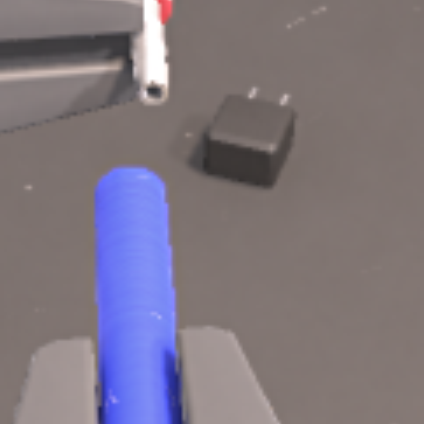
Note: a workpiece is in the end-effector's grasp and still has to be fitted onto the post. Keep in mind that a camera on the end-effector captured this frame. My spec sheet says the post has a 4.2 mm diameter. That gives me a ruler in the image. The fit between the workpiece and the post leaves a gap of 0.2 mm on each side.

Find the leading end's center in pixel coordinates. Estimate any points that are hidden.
(129, 194)
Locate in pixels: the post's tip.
(153, 93)
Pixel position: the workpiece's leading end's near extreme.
(126, 166)
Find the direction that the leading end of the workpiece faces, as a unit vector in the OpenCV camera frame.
[-0.09, -0.62, 0.78]
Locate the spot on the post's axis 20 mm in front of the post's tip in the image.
(166, 200)
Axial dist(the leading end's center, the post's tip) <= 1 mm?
no
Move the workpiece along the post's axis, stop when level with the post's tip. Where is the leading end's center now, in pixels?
(120, 101)
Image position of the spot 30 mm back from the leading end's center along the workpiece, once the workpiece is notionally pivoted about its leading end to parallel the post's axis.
(149, 397)
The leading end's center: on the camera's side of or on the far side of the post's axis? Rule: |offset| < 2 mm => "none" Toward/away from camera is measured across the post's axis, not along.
none
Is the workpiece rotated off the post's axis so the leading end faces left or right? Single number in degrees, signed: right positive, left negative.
1.5
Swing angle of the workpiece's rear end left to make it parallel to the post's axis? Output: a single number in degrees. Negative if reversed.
-1.5
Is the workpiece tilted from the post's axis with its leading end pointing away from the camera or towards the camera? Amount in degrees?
away, 0.1 deg
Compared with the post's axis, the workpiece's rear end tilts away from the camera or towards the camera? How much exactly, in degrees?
towards, 0.1 deg
